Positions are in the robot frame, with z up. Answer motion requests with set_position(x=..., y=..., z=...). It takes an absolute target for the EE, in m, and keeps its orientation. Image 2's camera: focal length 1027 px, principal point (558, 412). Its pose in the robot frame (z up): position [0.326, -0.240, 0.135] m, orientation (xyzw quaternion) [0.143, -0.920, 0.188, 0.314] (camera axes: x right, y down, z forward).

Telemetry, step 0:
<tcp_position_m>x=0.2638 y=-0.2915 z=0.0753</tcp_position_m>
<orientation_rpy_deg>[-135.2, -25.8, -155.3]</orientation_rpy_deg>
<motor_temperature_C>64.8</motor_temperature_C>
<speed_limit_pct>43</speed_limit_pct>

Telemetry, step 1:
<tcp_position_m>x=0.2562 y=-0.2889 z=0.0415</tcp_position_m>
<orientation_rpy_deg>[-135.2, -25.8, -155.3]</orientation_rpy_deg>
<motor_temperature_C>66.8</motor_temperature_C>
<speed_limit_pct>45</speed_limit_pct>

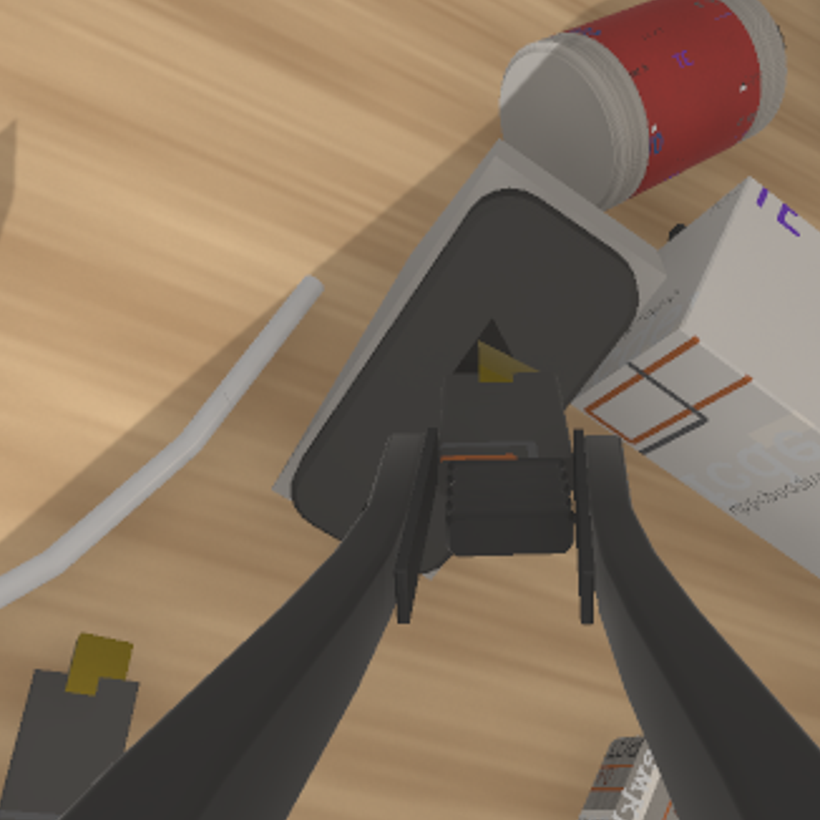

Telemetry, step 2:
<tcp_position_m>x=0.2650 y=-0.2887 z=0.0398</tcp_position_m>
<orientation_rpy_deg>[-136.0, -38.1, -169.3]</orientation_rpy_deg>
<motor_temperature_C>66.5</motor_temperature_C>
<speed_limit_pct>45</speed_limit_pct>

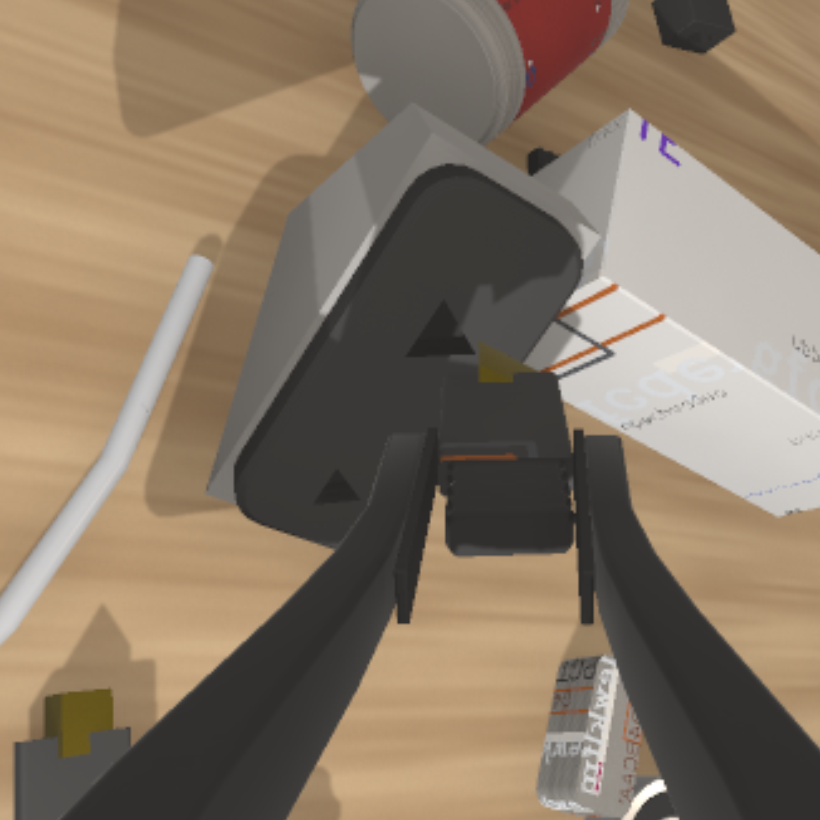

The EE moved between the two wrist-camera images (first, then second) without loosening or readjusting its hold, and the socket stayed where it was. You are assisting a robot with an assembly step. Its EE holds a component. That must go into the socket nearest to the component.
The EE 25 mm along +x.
set_position(x=0.2900, y=-0.2887, z=0.0398)
